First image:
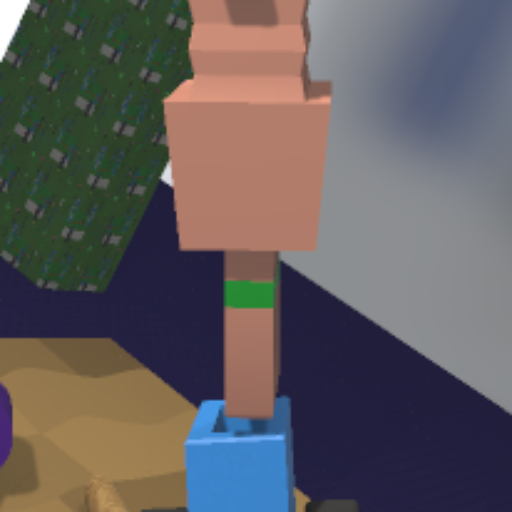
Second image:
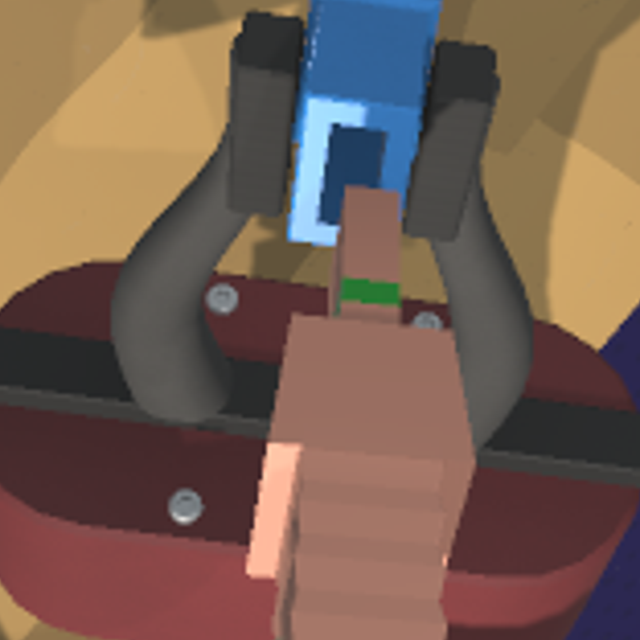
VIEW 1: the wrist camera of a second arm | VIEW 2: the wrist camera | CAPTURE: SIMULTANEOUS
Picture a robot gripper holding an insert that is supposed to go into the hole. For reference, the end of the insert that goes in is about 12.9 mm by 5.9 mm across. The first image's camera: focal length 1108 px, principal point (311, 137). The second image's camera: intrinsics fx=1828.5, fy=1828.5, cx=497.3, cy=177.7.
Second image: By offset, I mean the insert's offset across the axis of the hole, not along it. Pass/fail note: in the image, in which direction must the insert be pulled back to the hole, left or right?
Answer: Left
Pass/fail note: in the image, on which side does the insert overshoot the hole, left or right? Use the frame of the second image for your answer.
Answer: Right
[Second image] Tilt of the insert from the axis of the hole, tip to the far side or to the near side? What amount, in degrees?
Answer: 9° to the near side
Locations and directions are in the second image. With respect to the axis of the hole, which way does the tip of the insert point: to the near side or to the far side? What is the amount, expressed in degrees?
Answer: 9° to the near side
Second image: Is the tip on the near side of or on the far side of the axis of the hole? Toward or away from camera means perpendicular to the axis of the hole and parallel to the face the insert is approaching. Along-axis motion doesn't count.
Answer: Far side
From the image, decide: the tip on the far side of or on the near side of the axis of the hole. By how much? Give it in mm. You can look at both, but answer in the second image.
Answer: 4.2 mm to the far side
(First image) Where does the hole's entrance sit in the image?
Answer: (240, 417)
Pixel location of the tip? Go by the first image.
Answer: (253, 397)
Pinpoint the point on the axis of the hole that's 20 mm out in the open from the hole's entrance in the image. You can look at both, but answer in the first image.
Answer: (231, 266)
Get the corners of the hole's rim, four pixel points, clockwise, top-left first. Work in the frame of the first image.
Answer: (221, 404), (266, 402), (261, 430), (211, 432)
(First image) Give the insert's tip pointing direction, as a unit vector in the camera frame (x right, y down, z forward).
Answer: [-0.01, 0.98, 0.18]
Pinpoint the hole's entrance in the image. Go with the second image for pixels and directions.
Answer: (351, 177)
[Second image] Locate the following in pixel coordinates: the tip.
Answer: (364, 229)
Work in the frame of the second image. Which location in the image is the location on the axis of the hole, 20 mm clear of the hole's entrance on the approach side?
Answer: (338, 283)
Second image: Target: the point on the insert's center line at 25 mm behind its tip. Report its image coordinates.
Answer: (360, 400)
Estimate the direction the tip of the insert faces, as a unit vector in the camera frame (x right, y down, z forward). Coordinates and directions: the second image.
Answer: [-0.04, -0.67, 0.74]
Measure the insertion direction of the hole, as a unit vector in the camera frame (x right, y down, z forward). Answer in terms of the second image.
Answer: [0.00, -0.54, 0.84]
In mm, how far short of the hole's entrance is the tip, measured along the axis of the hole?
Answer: 3.5 mm
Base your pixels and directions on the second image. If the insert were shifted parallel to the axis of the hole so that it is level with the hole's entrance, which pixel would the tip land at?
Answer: (366, 211)
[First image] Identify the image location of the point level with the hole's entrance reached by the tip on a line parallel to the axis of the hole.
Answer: (254, 425)
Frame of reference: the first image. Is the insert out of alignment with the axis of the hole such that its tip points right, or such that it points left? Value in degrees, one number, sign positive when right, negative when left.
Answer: -3
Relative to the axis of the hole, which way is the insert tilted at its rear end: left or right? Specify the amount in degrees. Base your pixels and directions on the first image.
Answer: 3° right
